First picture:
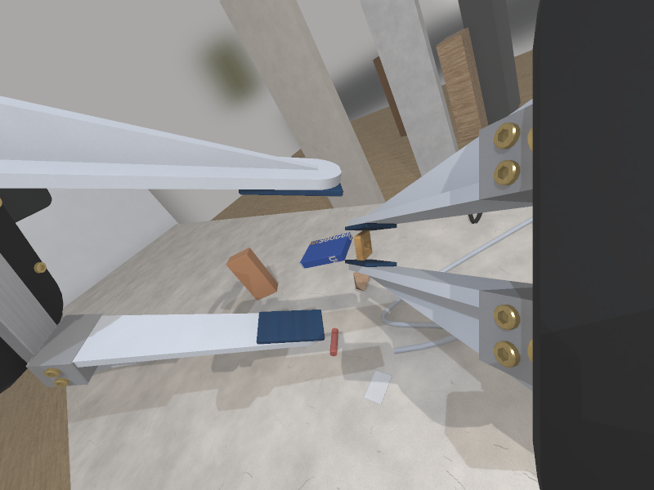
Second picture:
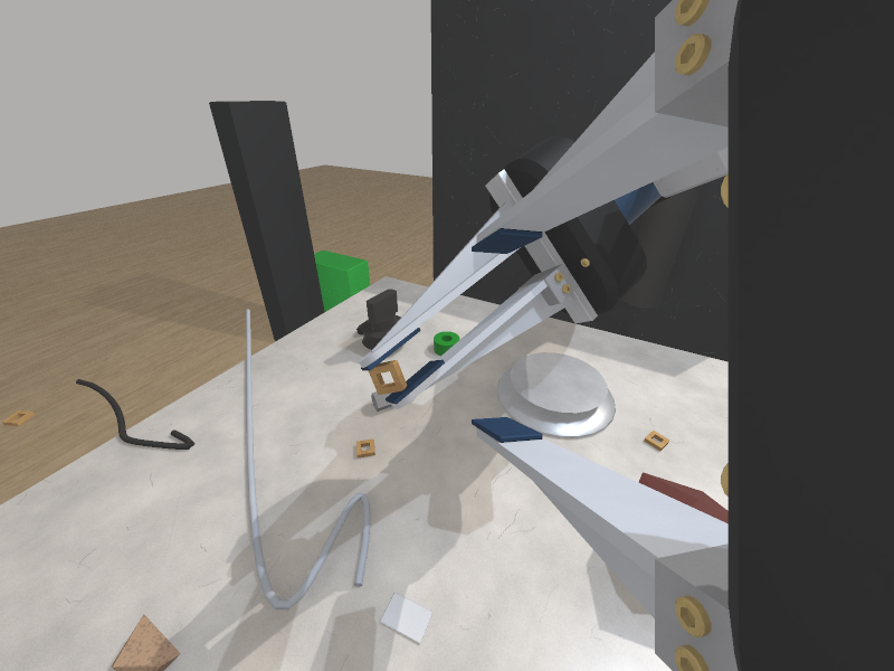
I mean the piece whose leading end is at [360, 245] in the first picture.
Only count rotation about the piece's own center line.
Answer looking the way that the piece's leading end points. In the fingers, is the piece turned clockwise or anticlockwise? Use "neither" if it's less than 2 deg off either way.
anticlockwise

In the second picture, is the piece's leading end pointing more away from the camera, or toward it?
toward

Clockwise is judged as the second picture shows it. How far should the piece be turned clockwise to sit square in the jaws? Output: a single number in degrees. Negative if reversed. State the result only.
-17.9
